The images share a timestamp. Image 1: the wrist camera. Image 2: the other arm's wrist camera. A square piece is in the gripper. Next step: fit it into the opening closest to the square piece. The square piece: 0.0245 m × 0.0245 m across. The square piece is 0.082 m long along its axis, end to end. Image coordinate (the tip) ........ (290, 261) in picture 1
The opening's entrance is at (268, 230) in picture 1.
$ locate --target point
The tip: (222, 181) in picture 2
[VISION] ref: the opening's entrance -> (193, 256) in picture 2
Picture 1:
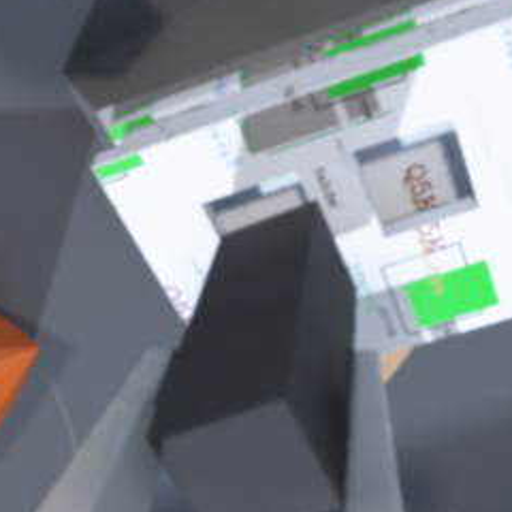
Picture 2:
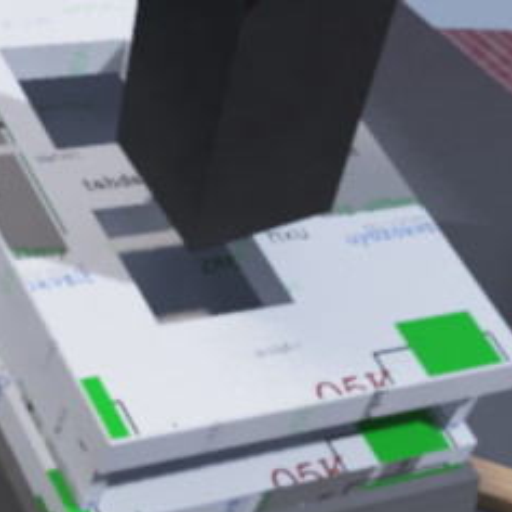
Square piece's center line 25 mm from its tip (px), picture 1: (281, 310)
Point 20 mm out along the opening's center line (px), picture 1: (264, 275)
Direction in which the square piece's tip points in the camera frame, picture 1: [0.00, -0.53, 0.85]
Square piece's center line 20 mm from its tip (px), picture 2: (246, 74)
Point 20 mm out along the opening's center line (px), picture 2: (232, 154)
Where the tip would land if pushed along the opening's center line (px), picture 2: (202, 233)
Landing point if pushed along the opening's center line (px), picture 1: (291, 237)
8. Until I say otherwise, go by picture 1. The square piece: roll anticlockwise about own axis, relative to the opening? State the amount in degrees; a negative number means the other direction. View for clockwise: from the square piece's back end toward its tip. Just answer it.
2.5
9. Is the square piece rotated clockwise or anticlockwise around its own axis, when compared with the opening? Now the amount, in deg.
2.5 degrees anticlockwise
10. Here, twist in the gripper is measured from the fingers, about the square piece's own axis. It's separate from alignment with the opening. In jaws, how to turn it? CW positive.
+21.5°
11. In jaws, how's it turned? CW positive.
-21.5°
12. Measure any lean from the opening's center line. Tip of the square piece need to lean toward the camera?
Yes
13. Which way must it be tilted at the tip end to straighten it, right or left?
left
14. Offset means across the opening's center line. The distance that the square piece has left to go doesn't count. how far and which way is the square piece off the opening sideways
6 mm right
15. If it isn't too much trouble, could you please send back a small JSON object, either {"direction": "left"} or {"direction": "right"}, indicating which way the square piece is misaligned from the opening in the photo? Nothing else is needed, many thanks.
{"direction": "right"}
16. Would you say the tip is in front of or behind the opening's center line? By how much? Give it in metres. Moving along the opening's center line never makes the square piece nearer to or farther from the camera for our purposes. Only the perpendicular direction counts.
0.002 m behind
